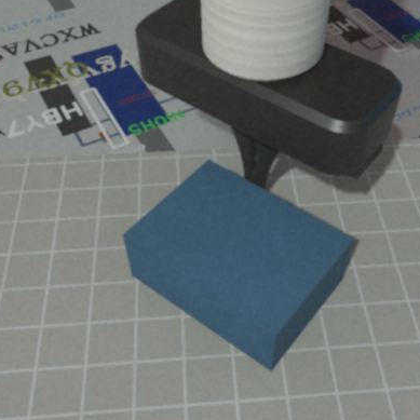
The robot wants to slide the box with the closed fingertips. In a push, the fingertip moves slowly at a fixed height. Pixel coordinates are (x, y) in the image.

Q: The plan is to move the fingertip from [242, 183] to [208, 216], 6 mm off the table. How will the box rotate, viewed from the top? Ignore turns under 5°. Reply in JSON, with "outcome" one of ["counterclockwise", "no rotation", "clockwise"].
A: {"outcome": "counterclockwise"}
